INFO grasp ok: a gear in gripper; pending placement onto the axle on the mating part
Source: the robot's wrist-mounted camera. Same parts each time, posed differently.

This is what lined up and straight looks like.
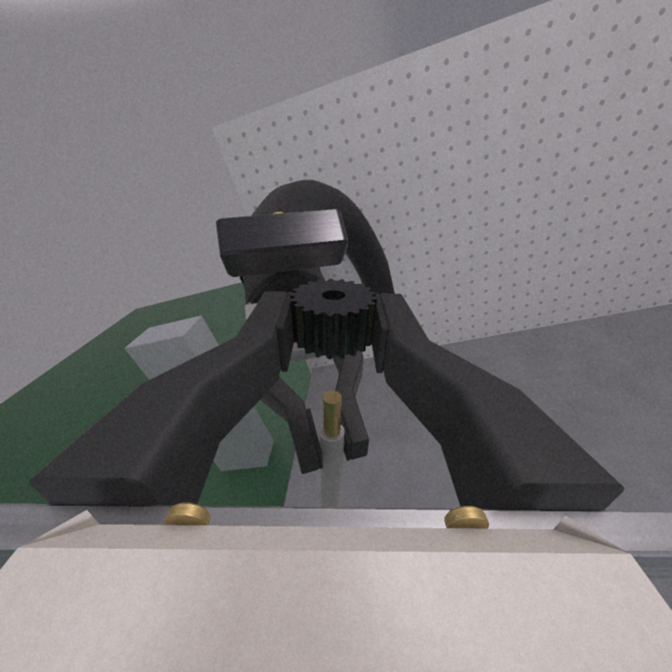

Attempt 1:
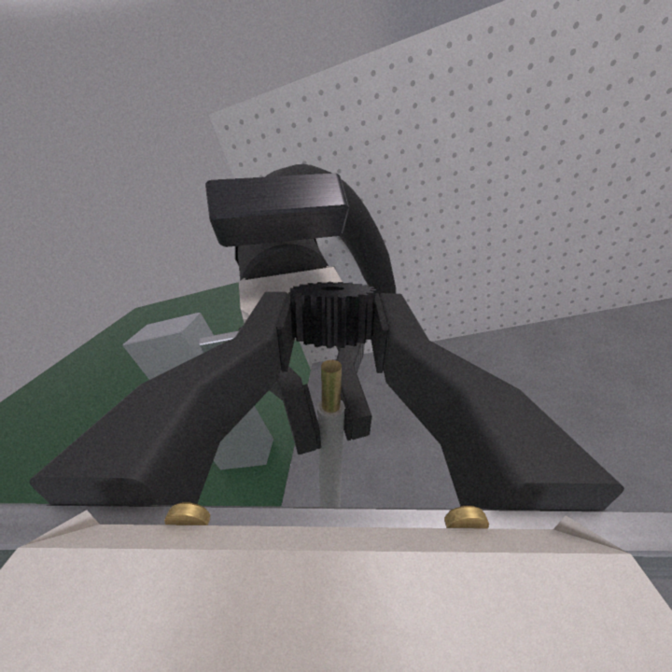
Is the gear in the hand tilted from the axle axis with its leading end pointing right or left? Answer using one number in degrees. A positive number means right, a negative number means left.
+0.5
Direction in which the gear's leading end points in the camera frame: [0.00, 0.94, 0.35]

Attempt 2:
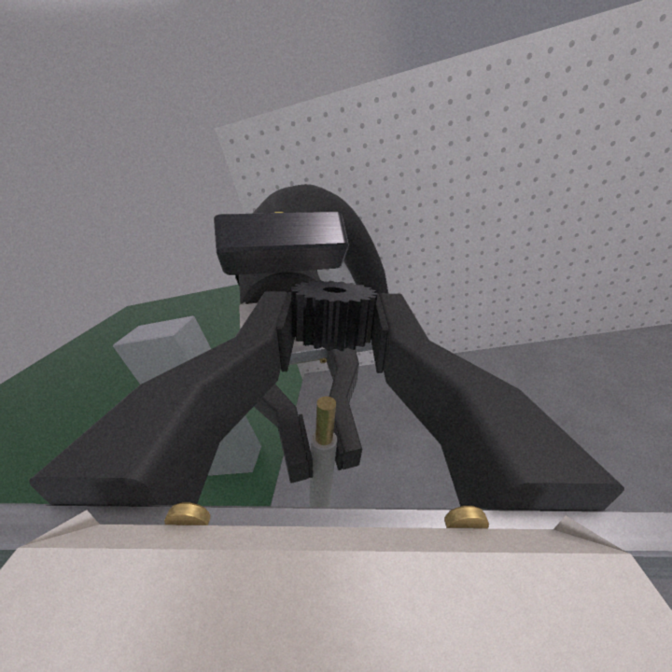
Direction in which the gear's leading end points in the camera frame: [-0.06, 0.92, 0.39]

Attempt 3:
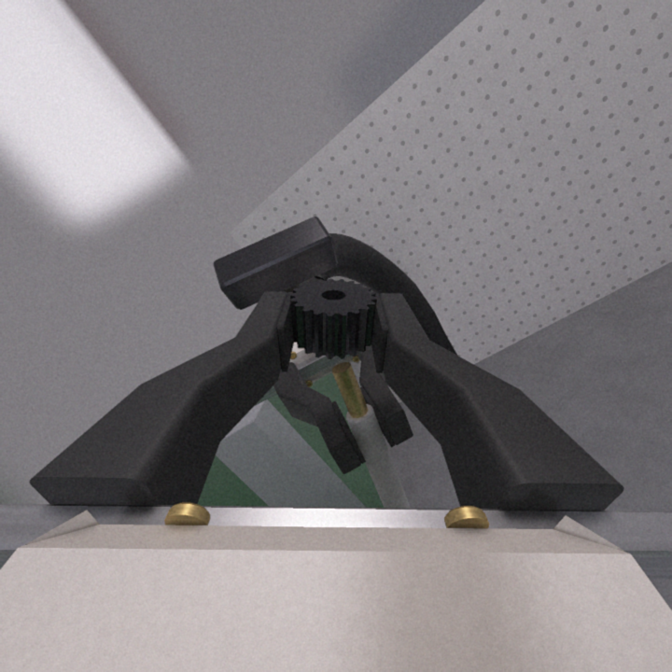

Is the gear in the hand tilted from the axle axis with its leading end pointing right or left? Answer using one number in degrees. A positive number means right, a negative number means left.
-18.5
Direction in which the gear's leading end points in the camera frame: [-0.02, 0.84, 0.55]

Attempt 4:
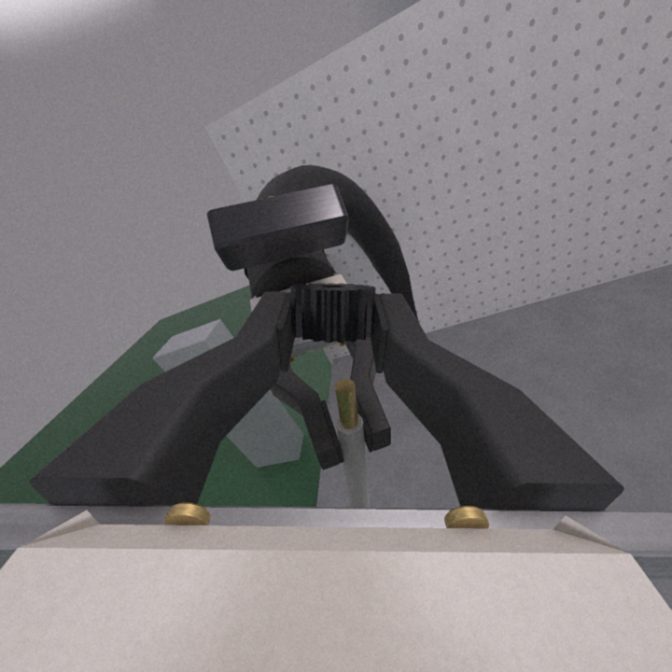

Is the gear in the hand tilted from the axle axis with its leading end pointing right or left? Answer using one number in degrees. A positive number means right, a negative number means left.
-8.0
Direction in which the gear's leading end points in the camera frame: [-0.01, 0.97, 0.26]

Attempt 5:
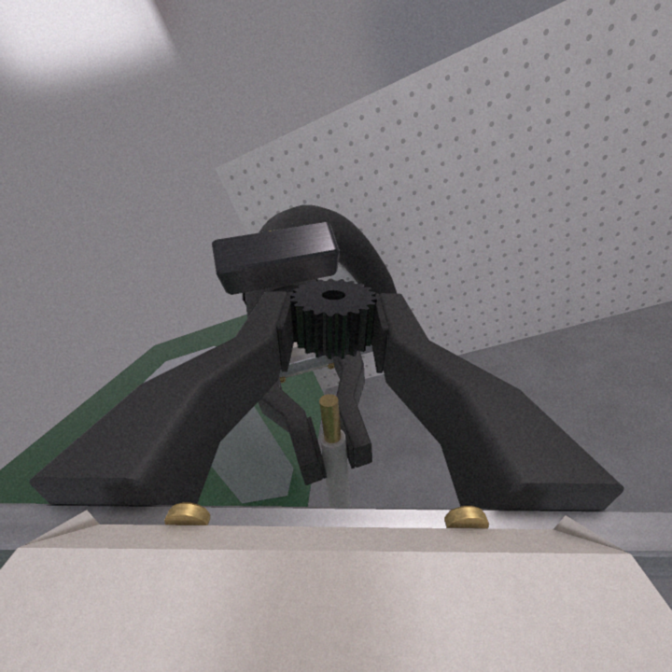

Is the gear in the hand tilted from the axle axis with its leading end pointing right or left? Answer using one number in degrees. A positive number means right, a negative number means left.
-4.6
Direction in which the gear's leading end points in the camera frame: [-0.02, 0.84, 0.55]

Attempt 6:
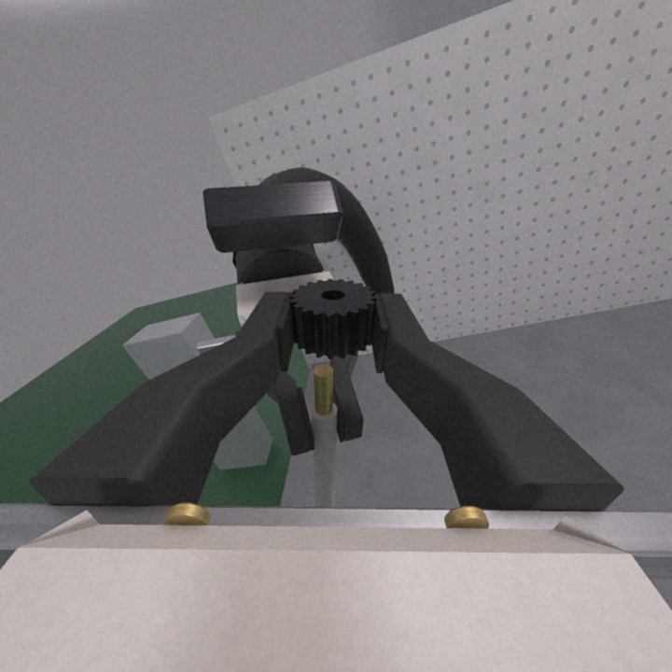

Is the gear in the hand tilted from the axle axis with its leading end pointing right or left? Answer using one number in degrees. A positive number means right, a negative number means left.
+1.3
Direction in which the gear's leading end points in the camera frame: [0.01, 0.84, 0.55]

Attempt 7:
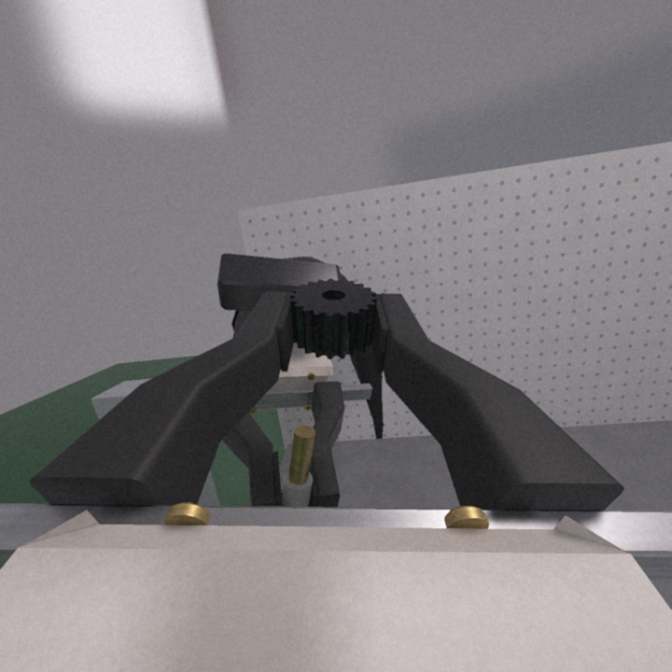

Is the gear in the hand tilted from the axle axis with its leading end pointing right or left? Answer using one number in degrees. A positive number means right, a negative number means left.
+7.4
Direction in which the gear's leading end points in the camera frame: [-0.02, 0.84, 0.55]
